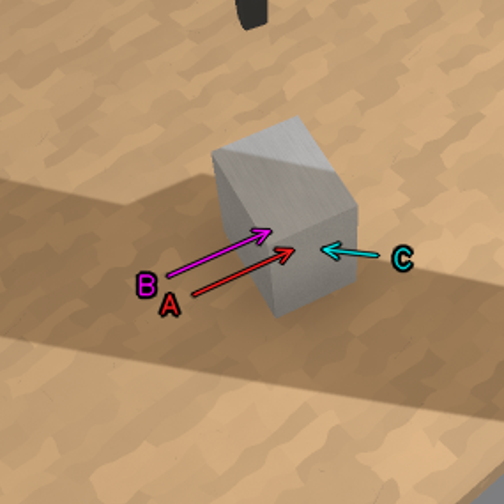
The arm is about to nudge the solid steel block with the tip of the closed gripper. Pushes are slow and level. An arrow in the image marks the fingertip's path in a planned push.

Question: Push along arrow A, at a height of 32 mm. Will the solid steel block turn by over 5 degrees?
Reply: Yes.

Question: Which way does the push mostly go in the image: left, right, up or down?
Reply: right
